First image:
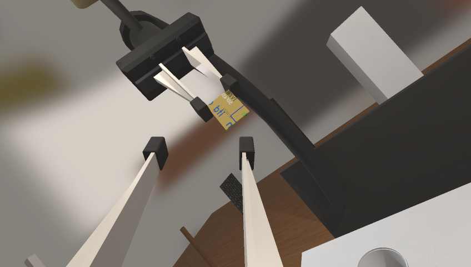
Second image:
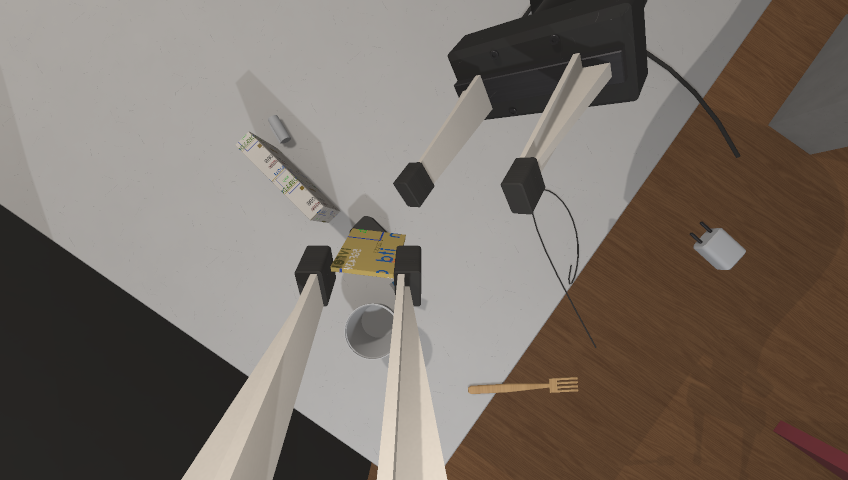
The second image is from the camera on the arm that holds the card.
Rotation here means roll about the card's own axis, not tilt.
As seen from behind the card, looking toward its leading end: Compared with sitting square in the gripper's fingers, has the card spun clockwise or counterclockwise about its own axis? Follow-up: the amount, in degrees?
5° clockwise
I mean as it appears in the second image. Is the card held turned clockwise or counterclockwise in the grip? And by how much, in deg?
5° clockwise
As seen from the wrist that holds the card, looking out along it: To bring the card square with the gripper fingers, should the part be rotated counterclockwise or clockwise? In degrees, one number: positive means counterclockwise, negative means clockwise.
5
